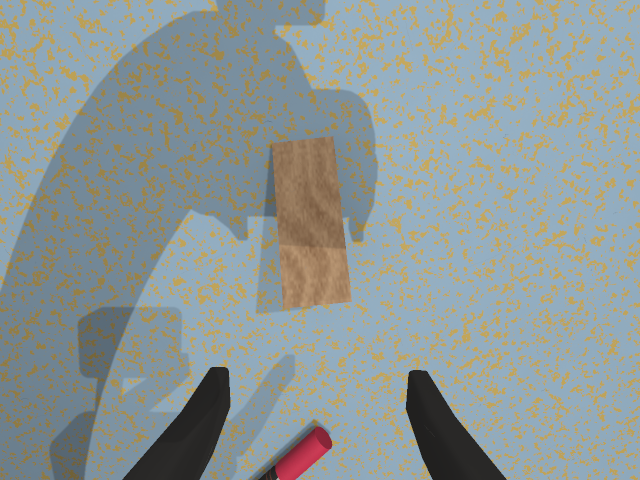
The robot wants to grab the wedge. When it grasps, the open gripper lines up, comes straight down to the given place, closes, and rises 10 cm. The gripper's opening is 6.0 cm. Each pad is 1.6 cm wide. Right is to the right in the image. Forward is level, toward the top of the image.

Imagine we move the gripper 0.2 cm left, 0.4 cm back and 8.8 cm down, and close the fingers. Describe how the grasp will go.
It slips out as the fingers close.
